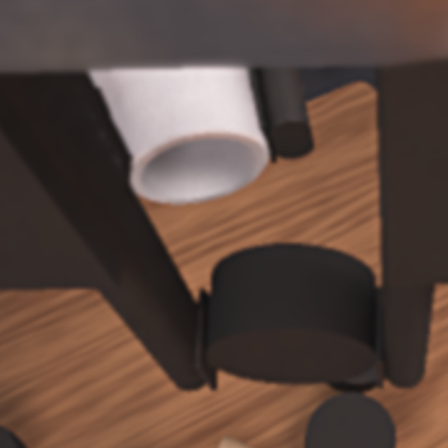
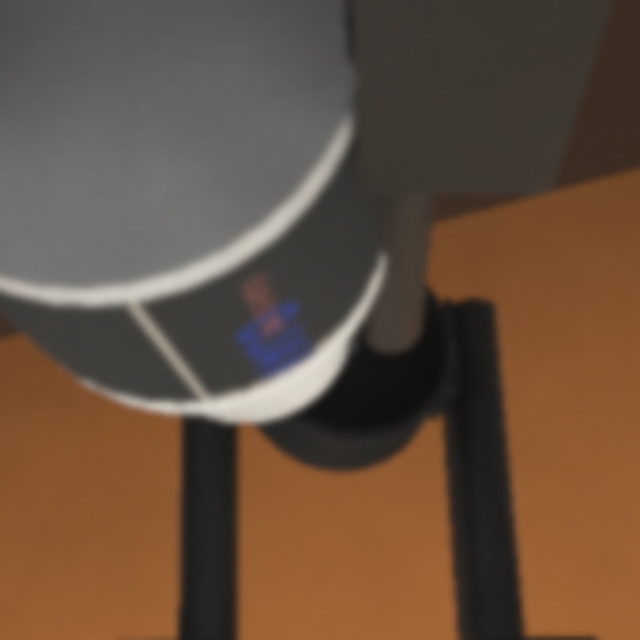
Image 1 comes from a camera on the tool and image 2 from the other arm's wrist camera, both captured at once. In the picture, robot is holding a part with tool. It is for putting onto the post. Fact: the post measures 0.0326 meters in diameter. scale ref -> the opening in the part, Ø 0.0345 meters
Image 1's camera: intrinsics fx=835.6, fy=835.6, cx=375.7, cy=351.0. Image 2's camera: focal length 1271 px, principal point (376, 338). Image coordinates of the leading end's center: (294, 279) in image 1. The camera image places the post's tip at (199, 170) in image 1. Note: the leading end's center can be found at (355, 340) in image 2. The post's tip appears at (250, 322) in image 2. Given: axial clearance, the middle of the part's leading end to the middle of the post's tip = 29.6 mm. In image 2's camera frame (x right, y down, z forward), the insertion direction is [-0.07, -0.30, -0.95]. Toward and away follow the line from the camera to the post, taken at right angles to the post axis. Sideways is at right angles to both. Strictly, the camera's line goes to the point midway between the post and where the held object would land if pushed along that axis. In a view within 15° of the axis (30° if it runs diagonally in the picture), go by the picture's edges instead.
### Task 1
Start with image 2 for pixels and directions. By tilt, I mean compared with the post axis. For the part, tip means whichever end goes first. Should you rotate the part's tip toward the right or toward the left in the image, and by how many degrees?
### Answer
Toward the left, 16°
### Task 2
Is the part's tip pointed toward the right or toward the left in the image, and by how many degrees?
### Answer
Toward the right, 16°
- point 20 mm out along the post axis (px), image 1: (219, 248)
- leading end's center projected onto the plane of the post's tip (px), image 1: (262, 166)
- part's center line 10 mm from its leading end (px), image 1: (293, 320)
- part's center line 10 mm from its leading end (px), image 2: (345, 361)
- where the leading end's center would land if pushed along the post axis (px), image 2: (338, 283)
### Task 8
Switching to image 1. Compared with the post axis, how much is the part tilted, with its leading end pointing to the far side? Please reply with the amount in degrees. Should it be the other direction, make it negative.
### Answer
5
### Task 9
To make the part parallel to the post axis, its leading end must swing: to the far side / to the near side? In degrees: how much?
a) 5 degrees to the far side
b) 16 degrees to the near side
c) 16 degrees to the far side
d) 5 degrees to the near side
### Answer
d
